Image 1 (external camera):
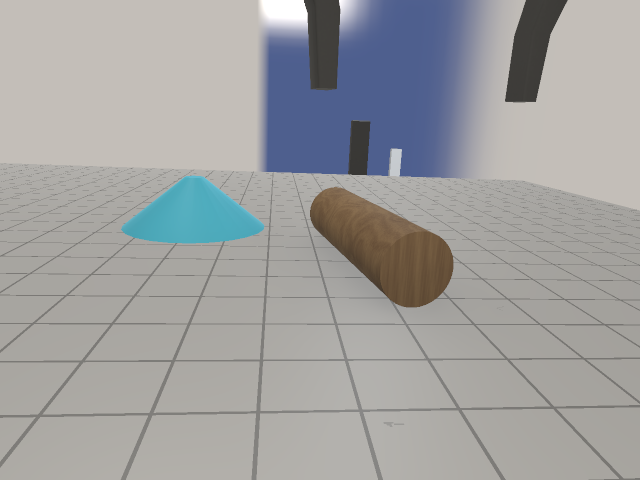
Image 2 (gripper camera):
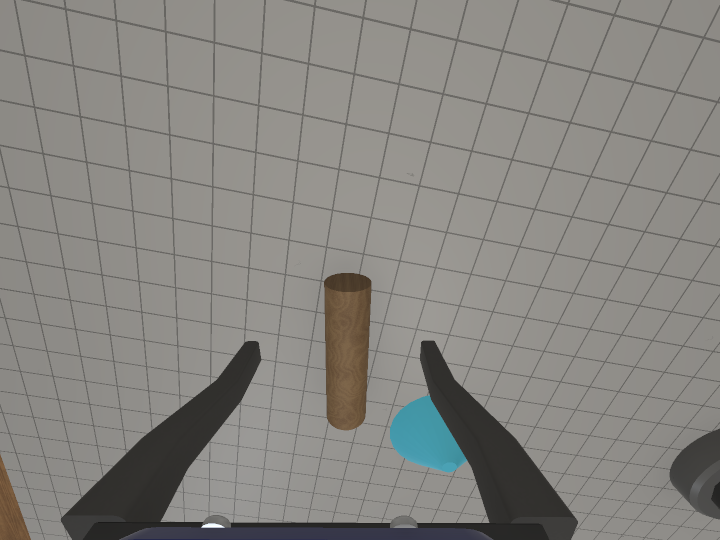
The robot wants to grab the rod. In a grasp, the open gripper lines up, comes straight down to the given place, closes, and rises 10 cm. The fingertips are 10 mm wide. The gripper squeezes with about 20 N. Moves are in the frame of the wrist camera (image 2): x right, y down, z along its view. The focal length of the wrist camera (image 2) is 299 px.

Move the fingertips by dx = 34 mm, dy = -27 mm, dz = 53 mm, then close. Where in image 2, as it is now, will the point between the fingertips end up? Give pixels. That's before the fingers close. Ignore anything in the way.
(402, 282)

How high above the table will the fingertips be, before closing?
14 mm

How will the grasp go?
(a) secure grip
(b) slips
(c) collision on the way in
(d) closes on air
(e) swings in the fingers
c
